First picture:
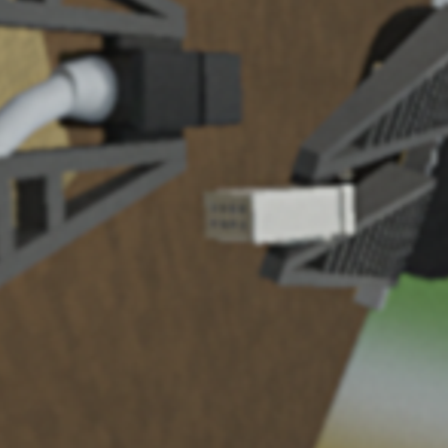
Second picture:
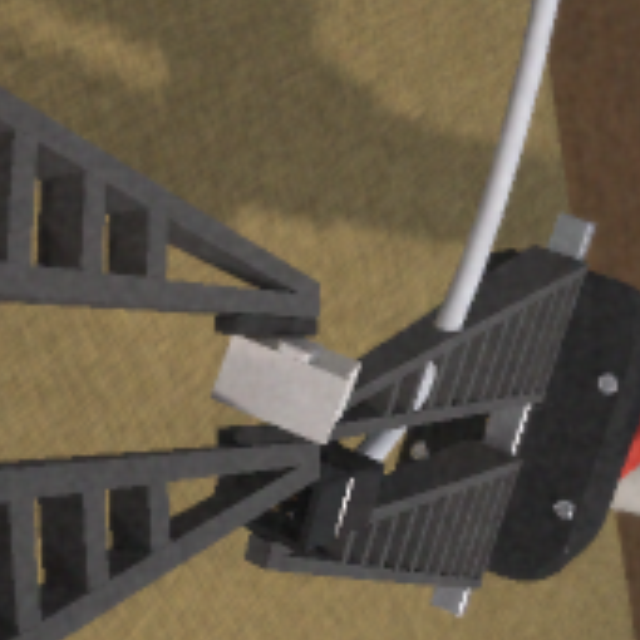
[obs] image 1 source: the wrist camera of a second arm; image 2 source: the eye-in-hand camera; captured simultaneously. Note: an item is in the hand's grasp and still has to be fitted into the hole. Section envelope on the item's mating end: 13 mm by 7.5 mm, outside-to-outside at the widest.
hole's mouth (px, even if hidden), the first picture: (198, 89)
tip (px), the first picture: (228, 216)
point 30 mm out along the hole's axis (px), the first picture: (294, 88)
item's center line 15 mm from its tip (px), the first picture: (297, 210)
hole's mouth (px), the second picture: (264, 497)
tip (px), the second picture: (307, 370)
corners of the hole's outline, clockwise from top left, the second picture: (232, 453), (313, 489), (298, 543), (218, 506)
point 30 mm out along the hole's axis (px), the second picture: (143, 535)
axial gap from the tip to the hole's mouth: 4 mm
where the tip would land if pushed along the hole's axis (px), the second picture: (319, 369)
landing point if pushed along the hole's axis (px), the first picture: (214, 219)
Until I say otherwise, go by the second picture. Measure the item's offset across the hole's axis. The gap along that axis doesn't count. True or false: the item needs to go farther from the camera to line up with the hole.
True
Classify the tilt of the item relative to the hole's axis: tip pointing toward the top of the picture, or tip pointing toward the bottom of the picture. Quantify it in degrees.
7 deg up
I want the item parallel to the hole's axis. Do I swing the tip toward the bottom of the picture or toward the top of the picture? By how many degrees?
7 deg down
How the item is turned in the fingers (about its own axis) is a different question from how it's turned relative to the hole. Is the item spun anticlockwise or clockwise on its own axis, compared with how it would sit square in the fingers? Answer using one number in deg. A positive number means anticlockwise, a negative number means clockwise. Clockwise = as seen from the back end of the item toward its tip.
-22
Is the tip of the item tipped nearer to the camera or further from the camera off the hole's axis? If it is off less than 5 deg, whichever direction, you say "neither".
further
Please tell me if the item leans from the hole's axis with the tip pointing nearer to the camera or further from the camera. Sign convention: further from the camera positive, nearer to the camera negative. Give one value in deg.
+16
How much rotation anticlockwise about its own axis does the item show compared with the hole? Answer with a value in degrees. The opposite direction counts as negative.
-3
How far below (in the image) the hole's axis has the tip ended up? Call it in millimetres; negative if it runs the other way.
-16
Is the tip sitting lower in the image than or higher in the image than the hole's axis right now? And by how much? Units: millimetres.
16 mm higher
